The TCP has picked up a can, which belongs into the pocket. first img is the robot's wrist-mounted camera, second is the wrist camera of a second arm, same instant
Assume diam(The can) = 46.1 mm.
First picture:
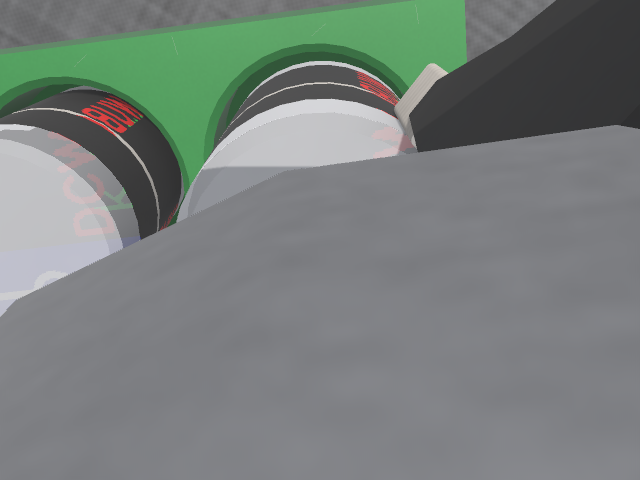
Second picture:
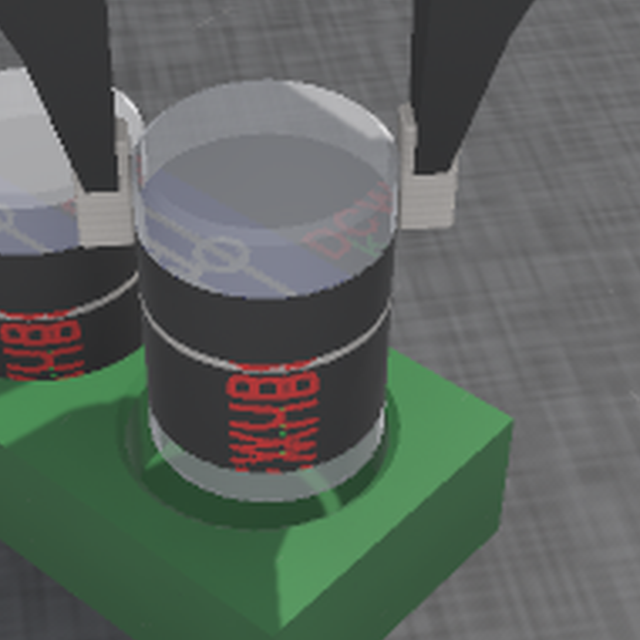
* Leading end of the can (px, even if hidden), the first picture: x=322, y=156
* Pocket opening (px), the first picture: x=318, y=162
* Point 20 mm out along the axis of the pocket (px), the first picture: x=317, y=186
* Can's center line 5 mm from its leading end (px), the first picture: x=322, y=161
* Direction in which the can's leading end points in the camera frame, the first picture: [0.00, -0.38, 0.93]
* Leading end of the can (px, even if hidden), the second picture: x=267, y=422
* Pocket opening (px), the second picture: x=257, y=423
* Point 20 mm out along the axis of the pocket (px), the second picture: x=256, y=349
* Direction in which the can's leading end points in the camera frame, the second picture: [0.02, 0.70, 0.72]
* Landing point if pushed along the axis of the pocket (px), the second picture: x=267, y=422
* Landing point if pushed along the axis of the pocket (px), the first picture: x=322, y=156

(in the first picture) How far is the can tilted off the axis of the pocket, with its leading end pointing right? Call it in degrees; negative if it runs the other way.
0

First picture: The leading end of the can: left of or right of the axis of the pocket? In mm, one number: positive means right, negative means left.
1

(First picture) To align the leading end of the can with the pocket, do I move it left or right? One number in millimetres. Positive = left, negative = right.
1

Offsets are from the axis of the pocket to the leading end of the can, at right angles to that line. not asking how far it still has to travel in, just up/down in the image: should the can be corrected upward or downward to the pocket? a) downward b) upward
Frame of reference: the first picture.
a

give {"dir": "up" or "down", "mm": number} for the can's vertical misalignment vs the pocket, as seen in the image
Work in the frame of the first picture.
{"dir": "up", "mm": 2}

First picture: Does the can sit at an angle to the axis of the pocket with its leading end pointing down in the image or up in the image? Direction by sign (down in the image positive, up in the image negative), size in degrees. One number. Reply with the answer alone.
0
